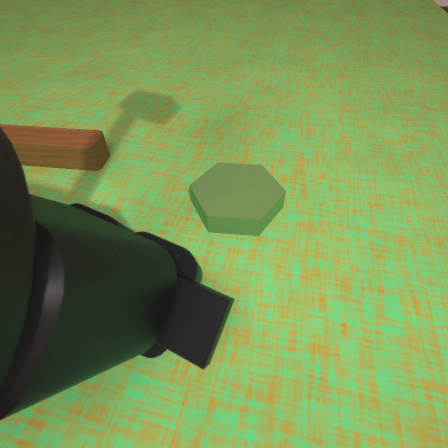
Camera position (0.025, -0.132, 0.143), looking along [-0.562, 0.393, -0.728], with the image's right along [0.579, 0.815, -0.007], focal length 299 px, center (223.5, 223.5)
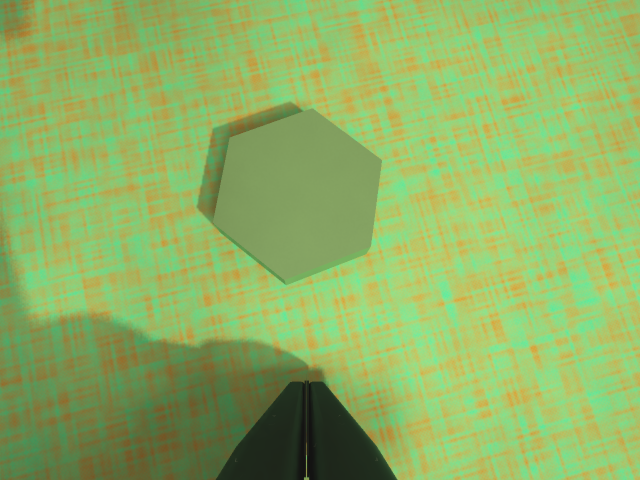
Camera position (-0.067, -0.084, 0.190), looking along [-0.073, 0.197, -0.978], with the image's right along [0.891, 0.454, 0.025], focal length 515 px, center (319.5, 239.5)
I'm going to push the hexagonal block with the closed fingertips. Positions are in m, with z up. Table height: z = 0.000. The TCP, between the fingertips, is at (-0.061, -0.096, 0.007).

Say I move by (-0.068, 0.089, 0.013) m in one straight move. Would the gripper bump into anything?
Yes.
